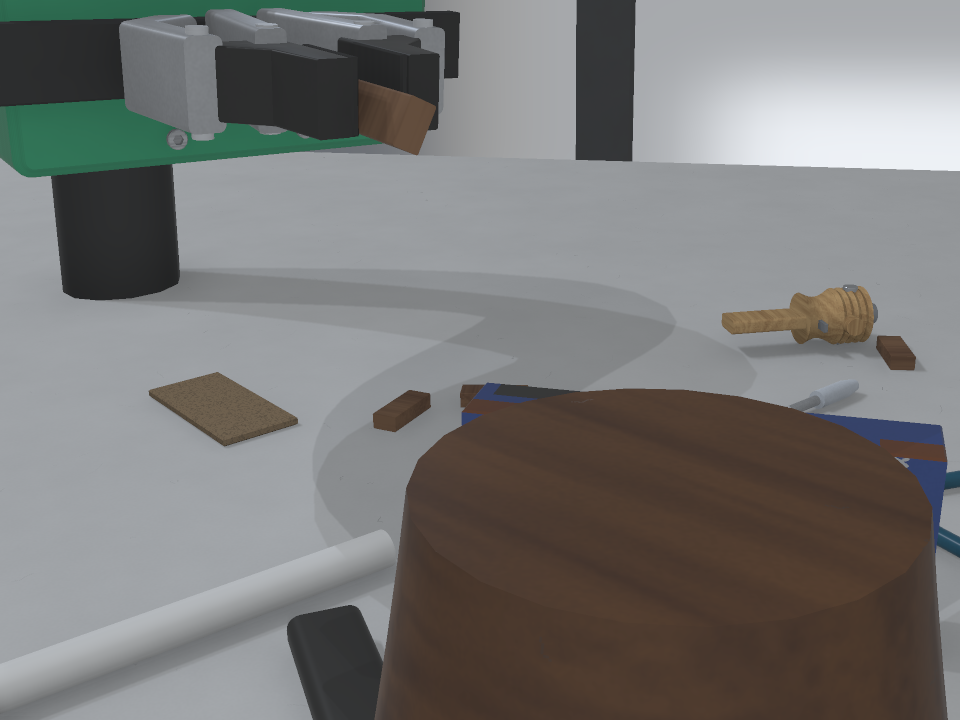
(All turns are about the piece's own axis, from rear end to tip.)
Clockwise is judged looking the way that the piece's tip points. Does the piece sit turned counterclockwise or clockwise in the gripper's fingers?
Counterclockwise
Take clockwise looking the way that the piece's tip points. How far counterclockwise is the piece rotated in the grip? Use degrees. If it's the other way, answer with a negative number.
24
